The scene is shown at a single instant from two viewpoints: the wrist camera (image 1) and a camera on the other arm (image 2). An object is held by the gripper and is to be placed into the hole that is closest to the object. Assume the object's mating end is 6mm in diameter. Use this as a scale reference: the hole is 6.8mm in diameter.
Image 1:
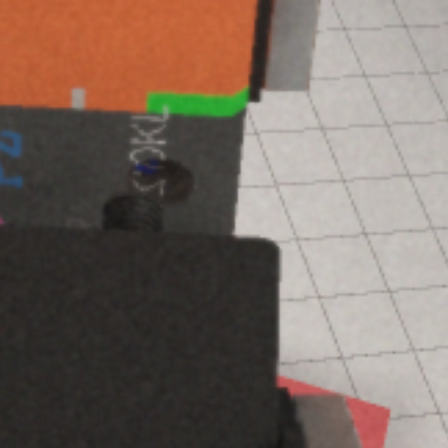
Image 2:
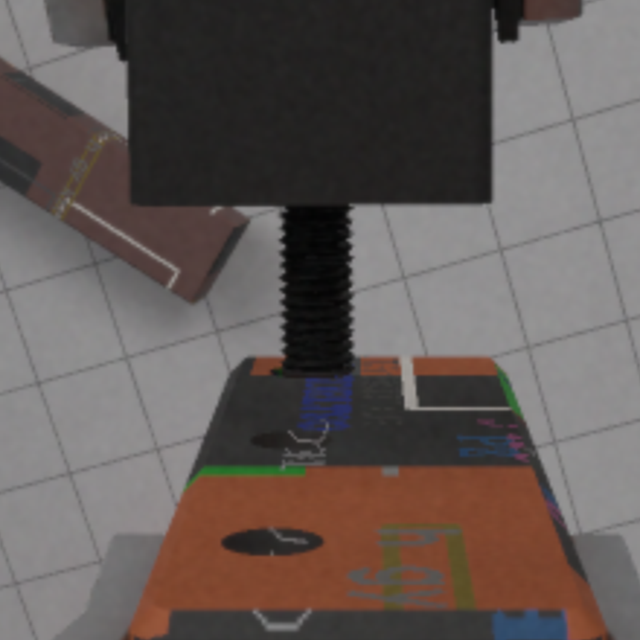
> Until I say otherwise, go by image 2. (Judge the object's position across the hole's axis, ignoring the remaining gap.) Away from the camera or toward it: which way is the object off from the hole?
toward

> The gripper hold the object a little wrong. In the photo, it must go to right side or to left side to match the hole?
Left side

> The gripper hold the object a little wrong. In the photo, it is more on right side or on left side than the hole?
Right side

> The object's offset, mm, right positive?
2.2 mm
